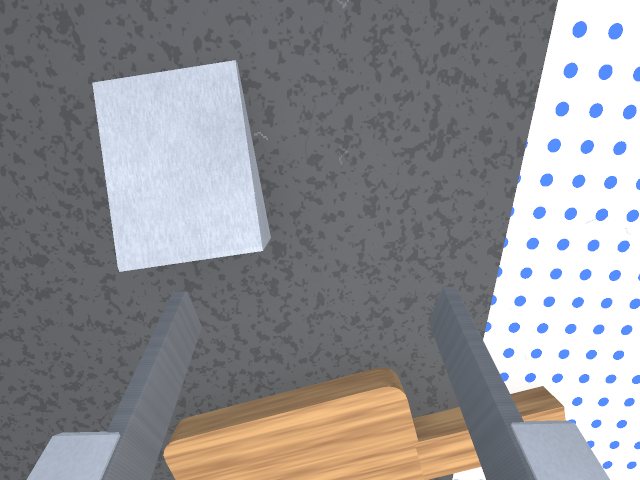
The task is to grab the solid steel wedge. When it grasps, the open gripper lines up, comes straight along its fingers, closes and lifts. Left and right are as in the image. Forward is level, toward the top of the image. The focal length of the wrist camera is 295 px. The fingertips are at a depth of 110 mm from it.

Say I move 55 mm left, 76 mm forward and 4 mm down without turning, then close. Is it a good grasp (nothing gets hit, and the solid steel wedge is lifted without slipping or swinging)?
No

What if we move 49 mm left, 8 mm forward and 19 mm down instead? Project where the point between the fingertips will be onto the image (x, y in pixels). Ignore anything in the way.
(199, 269)

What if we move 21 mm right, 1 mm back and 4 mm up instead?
(373, 313)

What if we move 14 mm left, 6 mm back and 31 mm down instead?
(287, 287)

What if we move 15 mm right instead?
(355, 306)

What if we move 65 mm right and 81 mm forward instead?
(526, 65)

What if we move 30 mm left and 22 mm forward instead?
(231, 251)

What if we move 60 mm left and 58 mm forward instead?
(128, 141)
